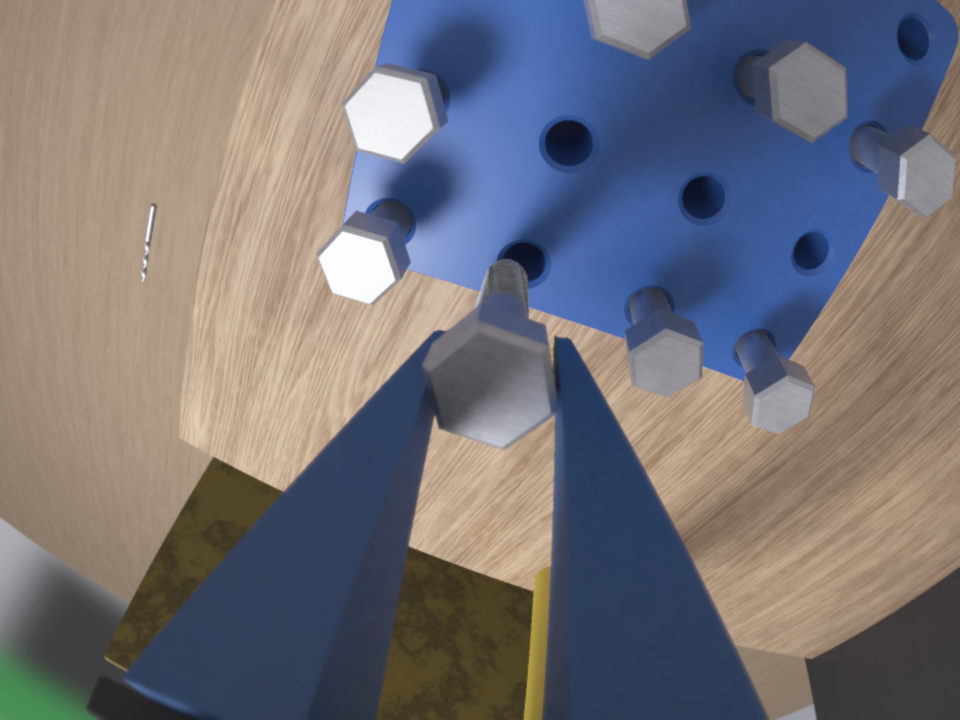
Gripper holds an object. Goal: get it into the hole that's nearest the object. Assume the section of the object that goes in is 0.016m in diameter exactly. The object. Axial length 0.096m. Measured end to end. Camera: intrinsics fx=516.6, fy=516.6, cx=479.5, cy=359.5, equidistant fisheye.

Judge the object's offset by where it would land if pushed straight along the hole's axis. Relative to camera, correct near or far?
Near

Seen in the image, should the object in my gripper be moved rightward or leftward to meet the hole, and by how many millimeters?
Rightward, 6 mm

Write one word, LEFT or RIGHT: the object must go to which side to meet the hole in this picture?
RIGHT

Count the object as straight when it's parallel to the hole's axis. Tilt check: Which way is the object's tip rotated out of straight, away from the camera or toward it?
The tip is rotated 14° away from the camera.

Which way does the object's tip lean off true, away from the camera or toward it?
Away
